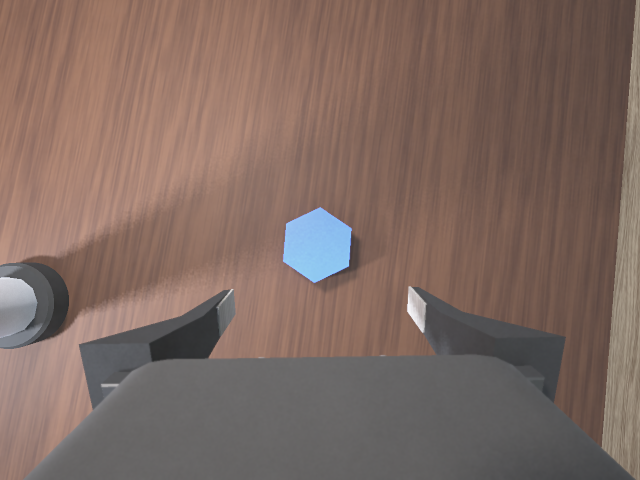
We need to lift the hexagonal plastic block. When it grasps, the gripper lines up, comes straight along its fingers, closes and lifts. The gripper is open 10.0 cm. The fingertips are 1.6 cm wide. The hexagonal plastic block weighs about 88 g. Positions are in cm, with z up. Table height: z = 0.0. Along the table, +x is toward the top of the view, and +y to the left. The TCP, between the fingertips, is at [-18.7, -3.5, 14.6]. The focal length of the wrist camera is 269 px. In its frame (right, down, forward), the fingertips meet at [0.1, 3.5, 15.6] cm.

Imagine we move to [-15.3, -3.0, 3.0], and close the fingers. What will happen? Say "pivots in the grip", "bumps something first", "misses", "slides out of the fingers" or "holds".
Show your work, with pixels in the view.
Open fingertips: [267, 248] and [365, 247]
Their height above the table: 3.0 cm
Way in: clear.
Between the pads: nothing. They close 0.4 cm short of it.
Answer: misses
